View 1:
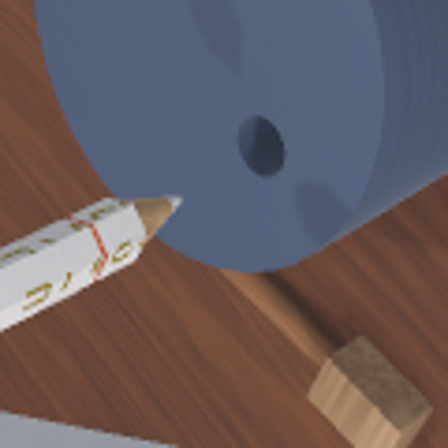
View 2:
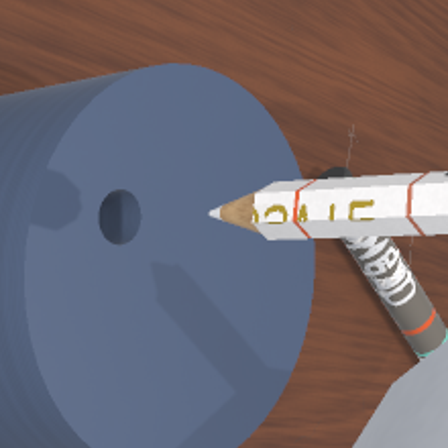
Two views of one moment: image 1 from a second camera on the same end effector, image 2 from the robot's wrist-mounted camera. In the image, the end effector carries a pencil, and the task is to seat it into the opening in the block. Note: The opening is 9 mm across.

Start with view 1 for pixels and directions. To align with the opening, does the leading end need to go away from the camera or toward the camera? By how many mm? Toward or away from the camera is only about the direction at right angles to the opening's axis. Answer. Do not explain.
Away, 3.2 mm
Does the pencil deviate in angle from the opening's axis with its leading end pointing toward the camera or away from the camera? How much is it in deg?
Away, 6°
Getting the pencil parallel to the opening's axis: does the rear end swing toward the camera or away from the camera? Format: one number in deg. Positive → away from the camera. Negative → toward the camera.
6
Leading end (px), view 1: (179, 198)
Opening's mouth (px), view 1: (261, 146)
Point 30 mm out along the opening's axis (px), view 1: (116, 216)
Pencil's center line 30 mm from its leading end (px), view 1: (26, 276)
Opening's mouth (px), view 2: (120, 216)
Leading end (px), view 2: (211, 213)
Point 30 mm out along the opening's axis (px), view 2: (268, 196)
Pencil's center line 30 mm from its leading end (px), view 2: (366, 206)
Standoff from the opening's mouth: 21.5 mm
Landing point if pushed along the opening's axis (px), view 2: (105, 227)
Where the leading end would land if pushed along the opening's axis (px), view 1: (279, 149)
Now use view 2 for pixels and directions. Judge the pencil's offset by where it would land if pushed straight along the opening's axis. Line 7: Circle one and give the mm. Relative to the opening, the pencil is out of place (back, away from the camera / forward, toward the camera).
Forward, toward the camera, 3.2 mm
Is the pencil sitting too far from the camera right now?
No
